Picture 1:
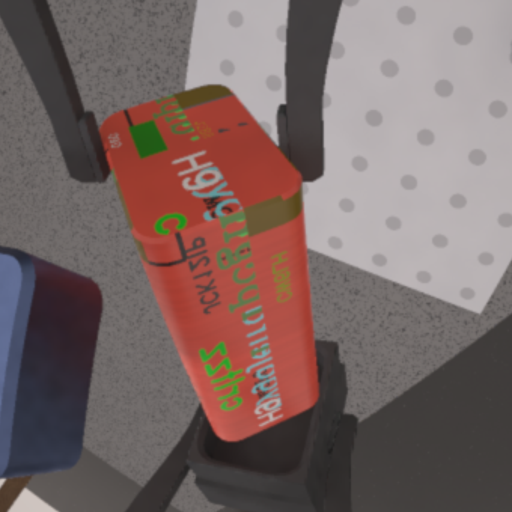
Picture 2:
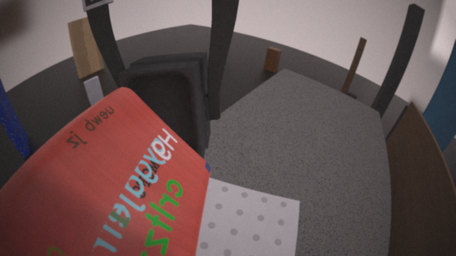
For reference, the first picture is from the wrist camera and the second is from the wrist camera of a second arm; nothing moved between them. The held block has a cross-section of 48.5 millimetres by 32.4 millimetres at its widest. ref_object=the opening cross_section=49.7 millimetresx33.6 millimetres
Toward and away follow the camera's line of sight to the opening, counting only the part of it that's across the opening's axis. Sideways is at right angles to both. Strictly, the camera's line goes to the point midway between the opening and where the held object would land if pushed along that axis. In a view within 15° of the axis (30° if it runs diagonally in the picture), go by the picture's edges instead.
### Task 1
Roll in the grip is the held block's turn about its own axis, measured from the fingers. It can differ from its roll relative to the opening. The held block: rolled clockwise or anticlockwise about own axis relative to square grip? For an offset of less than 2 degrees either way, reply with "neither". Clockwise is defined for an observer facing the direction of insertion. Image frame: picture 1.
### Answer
anticlockwise
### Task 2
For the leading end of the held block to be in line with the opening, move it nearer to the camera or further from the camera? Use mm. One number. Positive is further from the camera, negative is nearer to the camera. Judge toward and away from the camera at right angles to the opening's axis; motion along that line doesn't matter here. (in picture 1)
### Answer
0.2
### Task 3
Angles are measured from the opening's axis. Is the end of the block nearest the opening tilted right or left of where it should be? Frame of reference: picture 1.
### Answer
left
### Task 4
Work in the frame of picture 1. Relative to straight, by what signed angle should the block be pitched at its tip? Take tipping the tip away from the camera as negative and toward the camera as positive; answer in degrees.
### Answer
+2.3°
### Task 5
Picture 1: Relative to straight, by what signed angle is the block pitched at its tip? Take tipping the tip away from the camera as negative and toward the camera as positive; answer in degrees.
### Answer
-2.3°
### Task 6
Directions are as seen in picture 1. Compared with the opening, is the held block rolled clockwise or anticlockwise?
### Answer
anticlockwise
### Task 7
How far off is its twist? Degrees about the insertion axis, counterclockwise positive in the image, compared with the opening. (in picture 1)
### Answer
+39.7
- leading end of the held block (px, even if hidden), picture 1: (241, 361)
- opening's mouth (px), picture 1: (264, 399)
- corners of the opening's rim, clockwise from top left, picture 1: (239, 335), (327, 347), (297, 474), (196, 454)
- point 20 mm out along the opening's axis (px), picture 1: (253, 367)
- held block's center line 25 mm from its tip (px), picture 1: (226, 310)
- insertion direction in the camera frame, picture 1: [0.04, 0.75, 0.66]
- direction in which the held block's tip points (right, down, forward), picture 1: [-0.01, 0.74, 0.68]
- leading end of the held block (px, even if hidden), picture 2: (147, 149)
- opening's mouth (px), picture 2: (161, 122)
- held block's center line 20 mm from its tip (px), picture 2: (125, 185)
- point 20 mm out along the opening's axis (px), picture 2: (147, 145)
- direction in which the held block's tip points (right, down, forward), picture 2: [0.05, -0.51, 0.86]
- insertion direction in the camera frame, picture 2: [0.00, -0.52, 0.86]
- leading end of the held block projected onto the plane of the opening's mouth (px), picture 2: (165, 119)
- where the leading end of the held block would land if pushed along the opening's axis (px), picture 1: (256, 403)
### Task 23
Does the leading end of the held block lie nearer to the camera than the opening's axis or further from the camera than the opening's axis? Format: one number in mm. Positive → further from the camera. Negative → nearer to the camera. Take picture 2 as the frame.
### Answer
-3.0
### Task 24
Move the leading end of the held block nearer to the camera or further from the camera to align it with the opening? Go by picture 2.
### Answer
further
